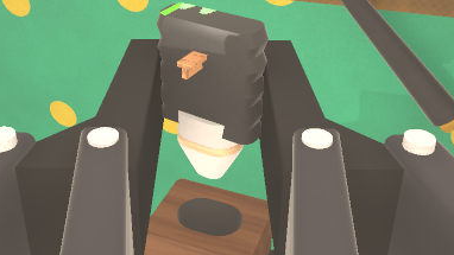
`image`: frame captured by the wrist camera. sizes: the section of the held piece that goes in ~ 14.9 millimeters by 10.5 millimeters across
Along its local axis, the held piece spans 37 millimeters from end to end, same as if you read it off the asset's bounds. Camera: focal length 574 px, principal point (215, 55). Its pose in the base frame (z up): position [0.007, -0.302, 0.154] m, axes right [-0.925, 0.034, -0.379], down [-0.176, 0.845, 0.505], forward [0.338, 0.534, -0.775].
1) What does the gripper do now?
Roll the held piece 10 degrees counterclockwise, as seen from its back end. Then slide it straight in.
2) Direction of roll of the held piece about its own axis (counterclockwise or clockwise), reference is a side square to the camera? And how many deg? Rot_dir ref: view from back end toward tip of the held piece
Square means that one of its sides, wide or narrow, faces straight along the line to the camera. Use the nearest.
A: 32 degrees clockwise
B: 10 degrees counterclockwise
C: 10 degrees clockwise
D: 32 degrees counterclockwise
A
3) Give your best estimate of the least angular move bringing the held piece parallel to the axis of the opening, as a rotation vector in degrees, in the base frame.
[0, 0, 0]
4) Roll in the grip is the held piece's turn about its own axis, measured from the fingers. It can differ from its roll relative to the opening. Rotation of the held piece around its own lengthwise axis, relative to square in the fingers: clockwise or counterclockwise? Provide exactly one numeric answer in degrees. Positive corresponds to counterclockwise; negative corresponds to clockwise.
-32
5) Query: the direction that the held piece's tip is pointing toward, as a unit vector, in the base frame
[0.00, 0.99, 0.12]
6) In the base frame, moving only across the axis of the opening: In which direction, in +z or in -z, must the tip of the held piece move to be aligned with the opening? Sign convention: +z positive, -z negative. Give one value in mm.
0
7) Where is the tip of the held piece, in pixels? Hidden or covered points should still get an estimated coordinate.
(210, 171)
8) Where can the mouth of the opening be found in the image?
(209, 216)
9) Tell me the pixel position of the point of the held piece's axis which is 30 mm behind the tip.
(210, 51)
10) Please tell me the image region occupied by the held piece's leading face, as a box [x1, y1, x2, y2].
[196, 163, 223, 179]
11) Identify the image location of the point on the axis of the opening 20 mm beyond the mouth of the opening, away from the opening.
(210, 145)
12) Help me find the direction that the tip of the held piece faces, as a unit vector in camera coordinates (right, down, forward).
[-0.01, 0.90, 0.44]
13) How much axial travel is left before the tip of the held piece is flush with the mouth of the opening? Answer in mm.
13 mm
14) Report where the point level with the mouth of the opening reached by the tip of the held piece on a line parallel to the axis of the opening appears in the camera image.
(209, 216)
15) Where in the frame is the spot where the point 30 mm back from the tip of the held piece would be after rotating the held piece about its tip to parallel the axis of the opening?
(210, 51)
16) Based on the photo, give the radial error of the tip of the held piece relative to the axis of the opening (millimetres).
0 mm
